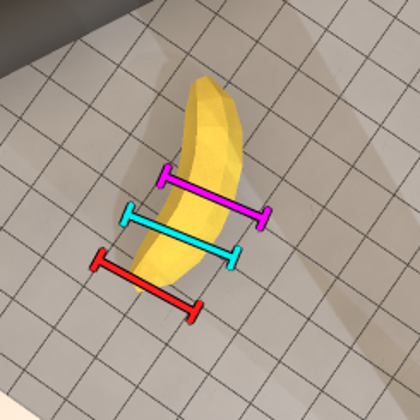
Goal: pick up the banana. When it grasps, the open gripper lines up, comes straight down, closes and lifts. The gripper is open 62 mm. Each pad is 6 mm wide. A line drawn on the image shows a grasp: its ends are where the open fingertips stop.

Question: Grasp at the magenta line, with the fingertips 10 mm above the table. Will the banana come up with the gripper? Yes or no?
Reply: Yes
